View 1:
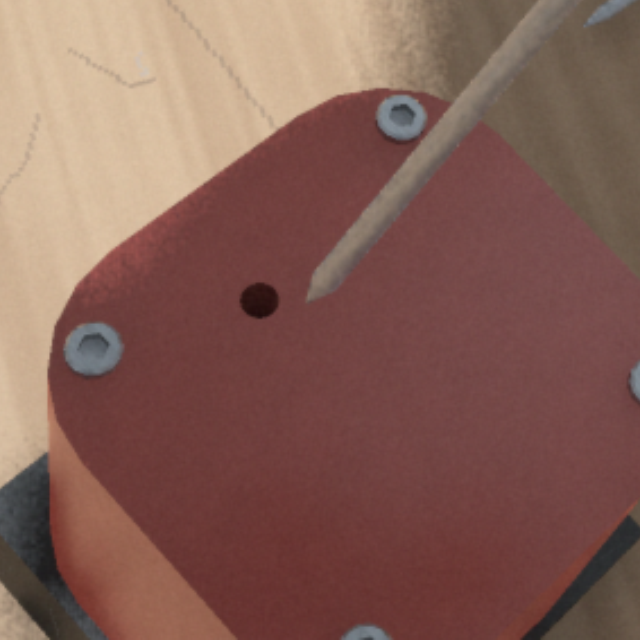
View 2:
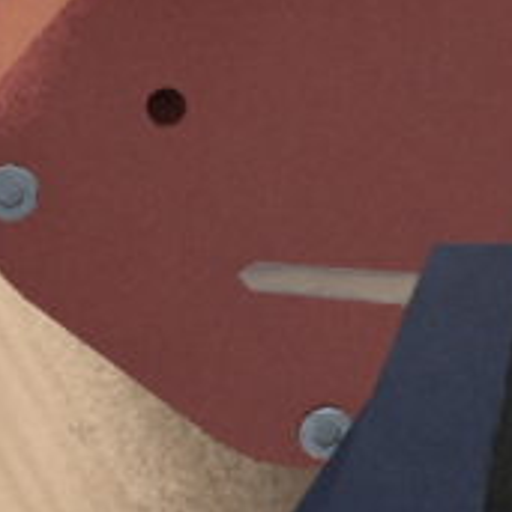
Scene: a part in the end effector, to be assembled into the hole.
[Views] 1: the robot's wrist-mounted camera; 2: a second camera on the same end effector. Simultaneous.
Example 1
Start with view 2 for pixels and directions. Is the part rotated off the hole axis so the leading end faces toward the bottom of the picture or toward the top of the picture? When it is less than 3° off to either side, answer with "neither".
down
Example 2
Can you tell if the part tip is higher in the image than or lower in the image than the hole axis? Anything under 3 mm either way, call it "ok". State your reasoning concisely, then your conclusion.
Leading end at (239, 275), hole at (166, 107)
Gap along the axis ≈ 19.0 mm
Pushed straight in, it lands at (207, 204)
Its miss has a component of 99.8 px toward the bottom of the picture
Scale that way ≈ 13.63 px/mm
Offset = 99.8 / 13.63 = 7.3 mm
Final answer: lower
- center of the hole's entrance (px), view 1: (259, 300)
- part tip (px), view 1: (307, 301)
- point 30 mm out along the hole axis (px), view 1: (297, 123)
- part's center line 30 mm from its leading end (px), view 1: (529, 36)
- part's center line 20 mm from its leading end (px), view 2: (379, 286)
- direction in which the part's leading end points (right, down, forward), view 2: [-0.55, -0.01, 0.83]
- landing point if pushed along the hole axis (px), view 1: (281, 397)
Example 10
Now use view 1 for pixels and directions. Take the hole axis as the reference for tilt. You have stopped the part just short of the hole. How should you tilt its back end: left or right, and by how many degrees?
Left, 16°
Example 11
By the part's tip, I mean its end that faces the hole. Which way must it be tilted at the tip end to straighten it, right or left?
right
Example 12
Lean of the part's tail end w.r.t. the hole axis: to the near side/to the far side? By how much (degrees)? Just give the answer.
far side, 14°
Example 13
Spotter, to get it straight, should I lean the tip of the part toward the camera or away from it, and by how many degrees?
Away from the camera, 14°
